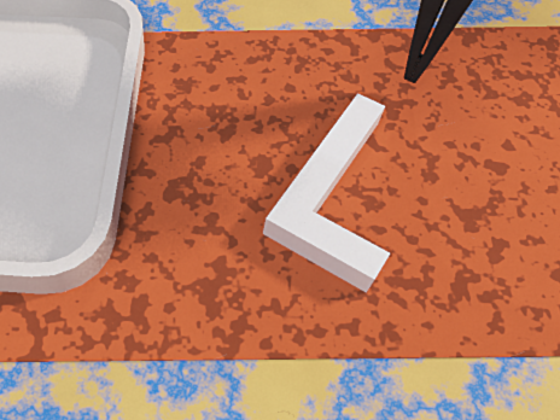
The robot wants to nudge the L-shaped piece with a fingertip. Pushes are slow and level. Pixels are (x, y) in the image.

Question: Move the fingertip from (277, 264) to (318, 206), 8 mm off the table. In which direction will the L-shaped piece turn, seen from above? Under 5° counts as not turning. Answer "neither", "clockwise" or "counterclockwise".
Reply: neither
